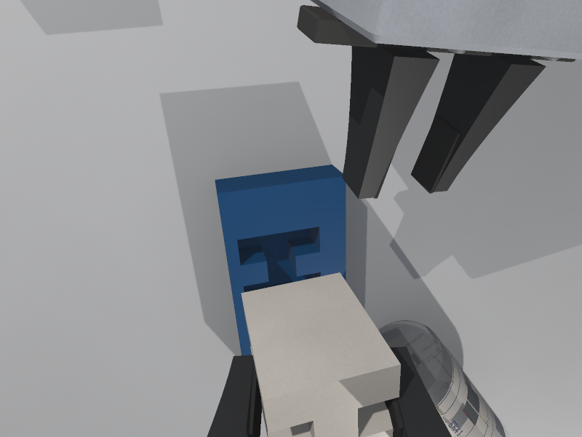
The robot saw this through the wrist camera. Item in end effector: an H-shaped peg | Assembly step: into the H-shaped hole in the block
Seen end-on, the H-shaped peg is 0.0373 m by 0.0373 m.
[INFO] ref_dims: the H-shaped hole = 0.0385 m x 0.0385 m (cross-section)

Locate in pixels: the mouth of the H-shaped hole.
(282, 269)
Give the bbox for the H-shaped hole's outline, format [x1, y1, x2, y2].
[238, 228, 321, 307]
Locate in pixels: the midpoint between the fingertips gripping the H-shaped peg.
(319, 362)
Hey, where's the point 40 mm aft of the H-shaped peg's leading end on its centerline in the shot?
(328, 409)
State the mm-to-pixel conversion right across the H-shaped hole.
2.1
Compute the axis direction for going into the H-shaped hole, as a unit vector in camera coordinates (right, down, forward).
[-0.23, -0.40, 0.89]
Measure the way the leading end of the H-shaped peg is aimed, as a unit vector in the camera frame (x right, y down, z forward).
[-0.23, -0.40, 0.89]
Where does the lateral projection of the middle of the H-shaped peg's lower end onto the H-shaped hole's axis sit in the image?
(303, 321)
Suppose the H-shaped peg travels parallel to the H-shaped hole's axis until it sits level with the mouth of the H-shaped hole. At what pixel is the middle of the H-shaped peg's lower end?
(275, 270)
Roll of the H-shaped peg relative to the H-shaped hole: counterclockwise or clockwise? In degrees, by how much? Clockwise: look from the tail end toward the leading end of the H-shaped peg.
counterclockwise, 1 deg
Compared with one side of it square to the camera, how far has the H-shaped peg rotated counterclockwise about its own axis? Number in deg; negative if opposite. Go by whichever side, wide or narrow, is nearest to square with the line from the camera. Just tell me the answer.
-12
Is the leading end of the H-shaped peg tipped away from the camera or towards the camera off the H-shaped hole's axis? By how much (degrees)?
0 deg
